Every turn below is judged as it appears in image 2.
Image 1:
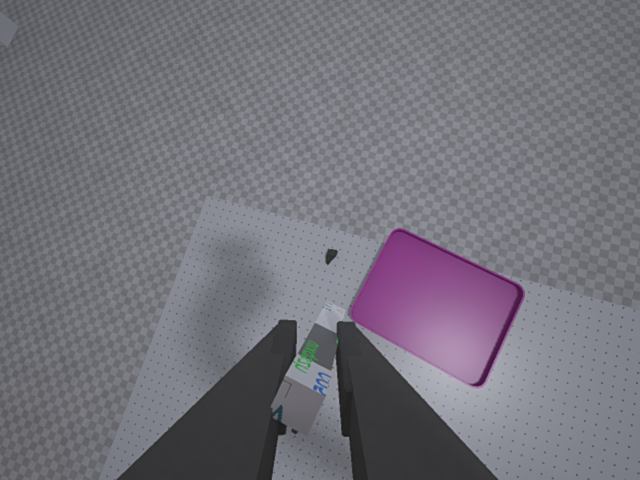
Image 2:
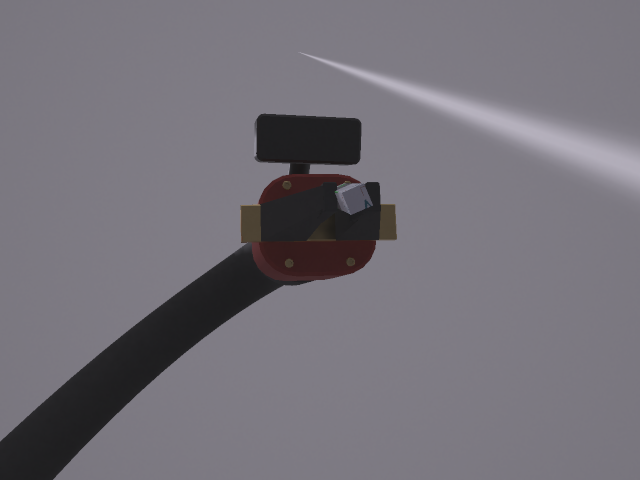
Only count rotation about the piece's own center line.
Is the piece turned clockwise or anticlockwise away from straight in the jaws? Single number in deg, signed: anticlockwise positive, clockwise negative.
23.2
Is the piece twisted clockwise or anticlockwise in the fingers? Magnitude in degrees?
Anticlockwise, 23.2°
